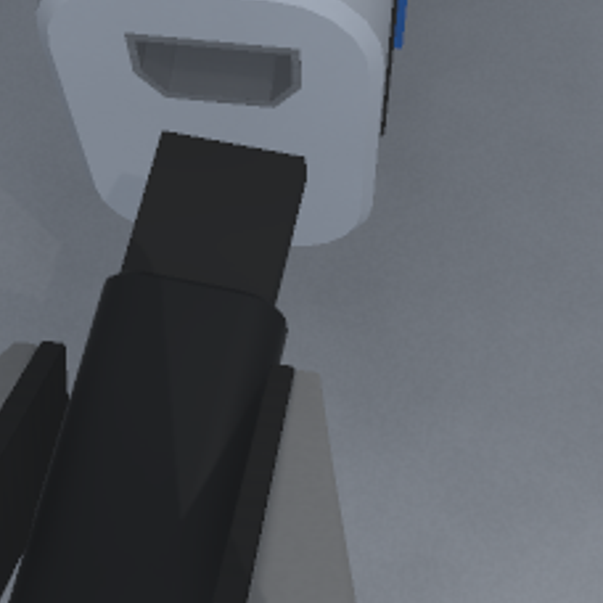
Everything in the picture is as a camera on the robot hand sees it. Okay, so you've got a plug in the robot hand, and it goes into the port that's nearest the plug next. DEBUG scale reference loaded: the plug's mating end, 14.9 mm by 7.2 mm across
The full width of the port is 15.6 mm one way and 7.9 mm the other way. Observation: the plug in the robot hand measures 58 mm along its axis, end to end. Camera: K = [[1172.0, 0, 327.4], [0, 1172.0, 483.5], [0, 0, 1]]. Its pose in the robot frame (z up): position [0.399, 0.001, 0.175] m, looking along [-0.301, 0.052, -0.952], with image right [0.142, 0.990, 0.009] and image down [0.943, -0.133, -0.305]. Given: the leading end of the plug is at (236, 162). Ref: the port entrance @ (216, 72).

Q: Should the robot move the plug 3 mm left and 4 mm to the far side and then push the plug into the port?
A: No. That move goes the wrong way. Tilt the plug's tail end 5.8° right, pivoting on its tip. Move the plug 3 mm left and 4 mm to the near side. Then slide it straight in.
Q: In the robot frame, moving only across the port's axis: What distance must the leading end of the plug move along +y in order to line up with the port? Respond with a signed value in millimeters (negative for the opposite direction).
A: -3
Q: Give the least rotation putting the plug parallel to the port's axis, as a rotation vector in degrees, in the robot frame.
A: [0, 1, 6]
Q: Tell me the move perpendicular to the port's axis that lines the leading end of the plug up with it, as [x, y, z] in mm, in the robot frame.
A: [-0.7, -2.7, 4.0]
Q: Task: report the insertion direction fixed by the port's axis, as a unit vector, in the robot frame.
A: [-0.97, 0.24, 0.00]
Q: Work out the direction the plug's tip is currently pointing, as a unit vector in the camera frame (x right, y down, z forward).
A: [0.20, -0.93, 0.31]
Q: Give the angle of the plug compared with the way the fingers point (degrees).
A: 38.2°
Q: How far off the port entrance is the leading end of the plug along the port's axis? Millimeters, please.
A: 8 mm
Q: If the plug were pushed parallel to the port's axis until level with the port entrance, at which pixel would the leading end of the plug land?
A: (245, 99)
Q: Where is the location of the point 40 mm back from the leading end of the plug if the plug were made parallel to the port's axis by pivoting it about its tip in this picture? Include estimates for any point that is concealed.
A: (181, 533)
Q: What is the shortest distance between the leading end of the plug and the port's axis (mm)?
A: 5 mm
